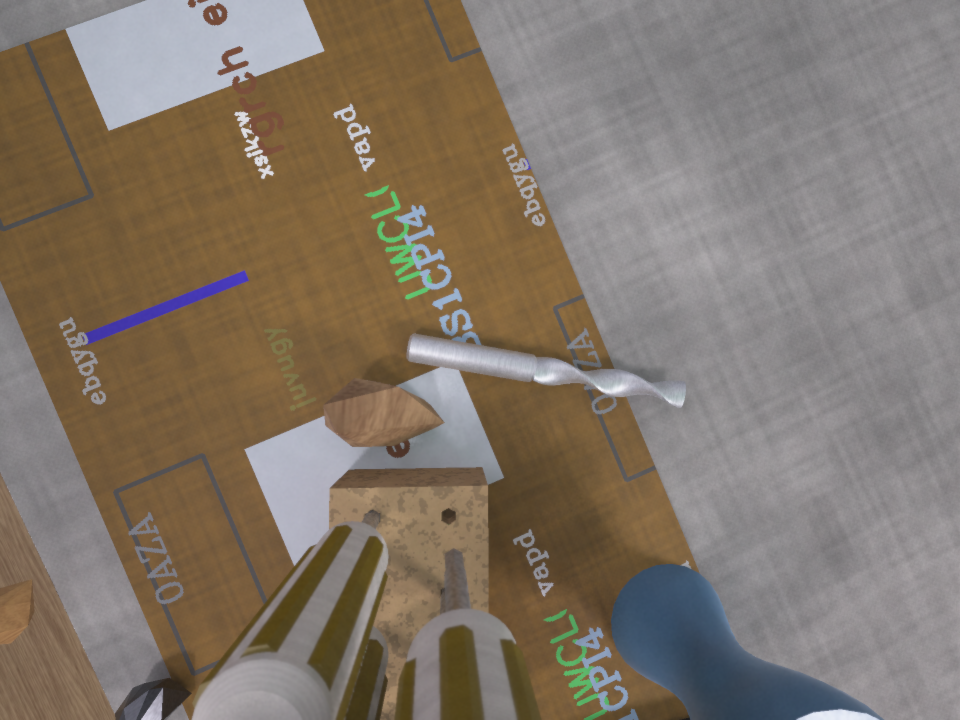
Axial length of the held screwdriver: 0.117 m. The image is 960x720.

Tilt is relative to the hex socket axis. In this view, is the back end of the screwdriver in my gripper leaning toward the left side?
No
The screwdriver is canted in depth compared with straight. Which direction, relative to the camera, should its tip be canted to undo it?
Away from the camera
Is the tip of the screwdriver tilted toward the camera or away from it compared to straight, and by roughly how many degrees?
Toward the camera, 3.6°
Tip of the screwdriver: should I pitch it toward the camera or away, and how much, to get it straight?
Away, 3.6°
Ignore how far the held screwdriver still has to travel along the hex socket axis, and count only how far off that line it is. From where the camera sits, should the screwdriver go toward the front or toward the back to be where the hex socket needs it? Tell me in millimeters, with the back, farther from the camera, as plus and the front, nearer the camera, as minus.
+2.9 mm
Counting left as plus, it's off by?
-1.9 mm
